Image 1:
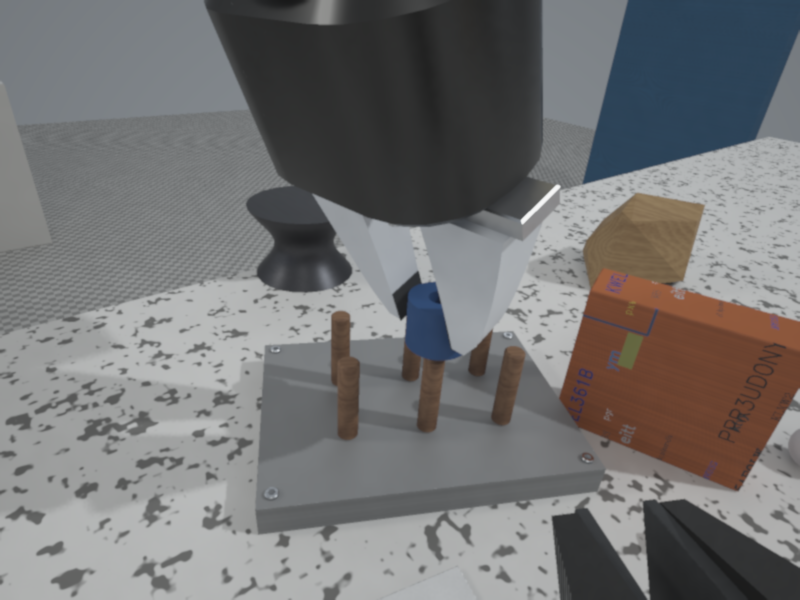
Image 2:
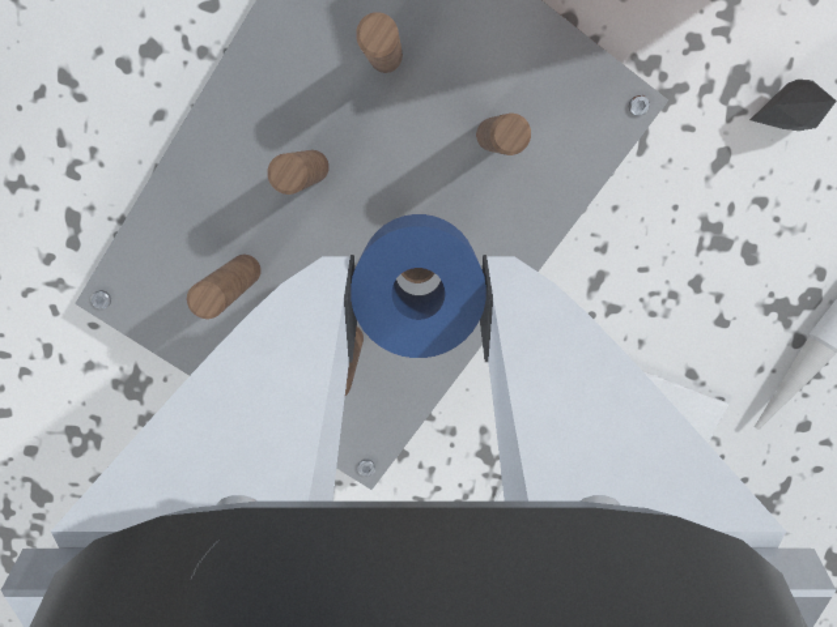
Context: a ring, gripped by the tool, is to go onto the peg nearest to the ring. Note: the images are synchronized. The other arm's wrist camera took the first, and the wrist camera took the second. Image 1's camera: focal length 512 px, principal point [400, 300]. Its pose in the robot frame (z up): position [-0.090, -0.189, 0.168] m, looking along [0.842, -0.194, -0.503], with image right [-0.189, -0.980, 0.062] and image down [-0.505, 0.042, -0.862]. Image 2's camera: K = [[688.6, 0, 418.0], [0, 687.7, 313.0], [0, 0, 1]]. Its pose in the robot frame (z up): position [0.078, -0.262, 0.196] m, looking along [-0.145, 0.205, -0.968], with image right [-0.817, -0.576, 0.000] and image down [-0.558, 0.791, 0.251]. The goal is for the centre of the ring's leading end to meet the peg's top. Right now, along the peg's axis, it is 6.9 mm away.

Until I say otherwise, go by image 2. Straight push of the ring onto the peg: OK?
Yes. It's lined up and straight, so slide it straight on.
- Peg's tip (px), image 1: [434, 356]
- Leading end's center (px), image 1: [436, 341]
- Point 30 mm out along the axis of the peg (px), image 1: [442, 288]
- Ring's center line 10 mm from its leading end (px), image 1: [439, 319]
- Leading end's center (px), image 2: [418, 272]
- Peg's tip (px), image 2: [417, 265]
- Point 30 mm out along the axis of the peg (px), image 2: [417, 296]
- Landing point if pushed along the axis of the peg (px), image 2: [418, 266]
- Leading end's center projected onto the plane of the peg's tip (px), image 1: [434, 356]
